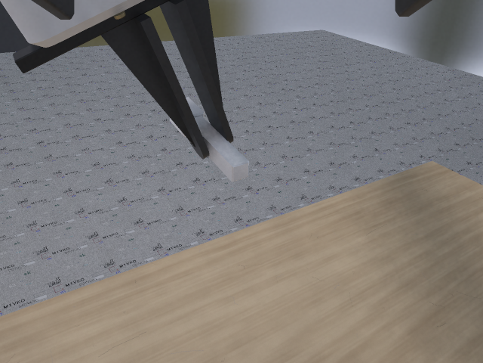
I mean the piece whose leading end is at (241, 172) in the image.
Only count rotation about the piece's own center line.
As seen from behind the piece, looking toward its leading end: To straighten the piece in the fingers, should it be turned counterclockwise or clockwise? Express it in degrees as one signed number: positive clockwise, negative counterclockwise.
19
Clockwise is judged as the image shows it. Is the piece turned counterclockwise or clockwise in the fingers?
clockwise
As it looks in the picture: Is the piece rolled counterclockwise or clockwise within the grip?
clockwise
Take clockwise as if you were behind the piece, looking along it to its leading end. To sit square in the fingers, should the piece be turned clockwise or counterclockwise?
clockwise
